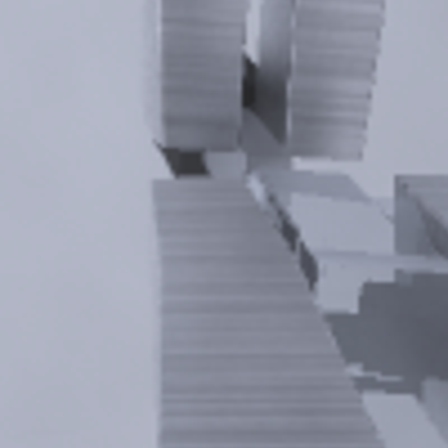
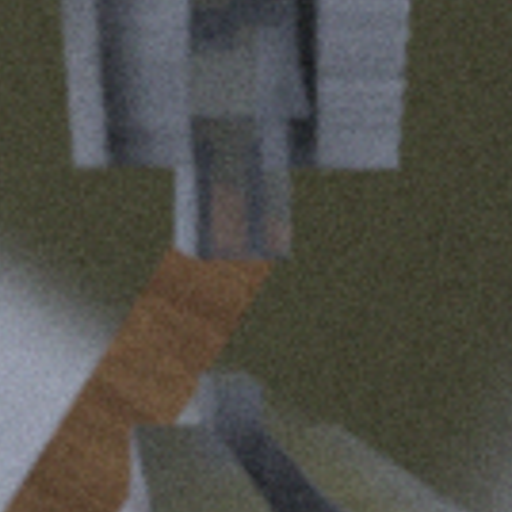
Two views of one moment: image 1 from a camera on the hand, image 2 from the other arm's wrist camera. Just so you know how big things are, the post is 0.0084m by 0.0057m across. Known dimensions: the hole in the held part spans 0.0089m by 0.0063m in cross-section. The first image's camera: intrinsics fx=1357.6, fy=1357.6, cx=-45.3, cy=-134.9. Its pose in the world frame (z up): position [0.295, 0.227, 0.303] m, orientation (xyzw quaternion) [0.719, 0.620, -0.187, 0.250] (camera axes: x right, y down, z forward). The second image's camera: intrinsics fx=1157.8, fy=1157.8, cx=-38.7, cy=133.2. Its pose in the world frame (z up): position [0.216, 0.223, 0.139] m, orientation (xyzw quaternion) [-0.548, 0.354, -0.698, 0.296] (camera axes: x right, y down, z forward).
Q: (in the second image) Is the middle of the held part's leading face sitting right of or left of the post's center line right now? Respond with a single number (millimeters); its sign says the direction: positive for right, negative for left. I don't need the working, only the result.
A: 0.0
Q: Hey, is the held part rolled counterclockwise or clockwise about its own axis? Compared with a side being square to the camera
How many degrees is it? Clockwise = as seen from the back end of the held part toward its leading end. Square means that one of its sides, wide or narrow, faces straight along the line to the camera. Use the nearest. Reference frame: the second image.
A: 13° counterclockwise
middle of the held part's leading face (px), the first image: [295, 231]
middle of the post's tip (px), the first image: [267, 192]
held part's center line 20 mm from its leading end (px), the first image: [342, 296]
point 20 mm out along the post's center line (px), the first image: [305, 246]
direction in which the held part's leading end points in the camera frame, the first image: [0.02, -0.04, 1.00]
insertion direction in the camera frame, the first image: [0.03, -0.05, 1.00]
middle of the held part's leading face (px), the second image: [229, 254]
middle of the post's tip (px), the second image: [229, 379]
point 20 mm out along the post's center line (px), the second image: [229, 215]
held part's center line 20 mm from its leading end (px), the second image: [229, 91]
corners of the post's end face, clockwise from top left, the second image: [199, 373], [244, 373], [261, 385], [213, 385]
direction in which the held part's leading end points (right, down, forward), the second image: [0.00, 1.00, -0.02]
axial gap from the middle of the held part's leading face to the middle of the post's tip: 15.3 mm
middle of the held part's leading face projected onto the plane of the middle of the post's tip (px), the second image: [229, 379]
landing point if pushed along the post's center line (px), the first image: [267, 191]
